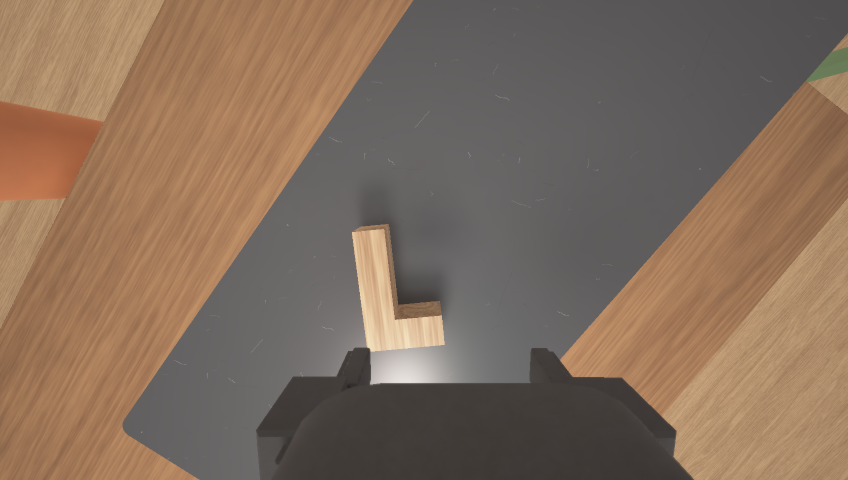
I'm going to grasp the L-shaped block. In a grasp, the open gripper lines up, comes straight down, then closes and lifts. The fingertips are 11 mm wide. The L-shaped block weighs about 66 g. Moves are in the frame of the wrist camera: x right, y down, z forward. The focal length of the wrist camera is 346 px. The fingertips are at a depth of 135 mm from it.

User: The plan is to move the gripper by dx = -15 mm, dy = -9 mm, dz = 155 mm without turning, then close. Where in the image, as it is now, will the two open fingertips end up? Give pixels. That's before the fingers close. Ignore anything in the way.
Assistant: [381, 287] and [455, 287]

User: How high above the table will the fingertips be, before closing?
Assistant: 8 mm

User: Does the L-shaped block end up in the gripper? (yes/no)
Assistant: no

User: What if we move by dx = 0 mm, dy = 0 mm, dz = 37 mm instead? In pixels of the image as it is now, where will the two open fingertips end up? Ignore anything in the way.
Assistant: [382, 337] and [506, 337]

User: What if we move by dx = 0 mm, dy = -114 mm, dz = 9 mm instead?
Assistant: [374, 84] and [523, 84]

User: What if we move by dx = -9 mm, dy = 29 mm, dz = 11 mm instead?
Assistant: [354, 424] and [501, 424]
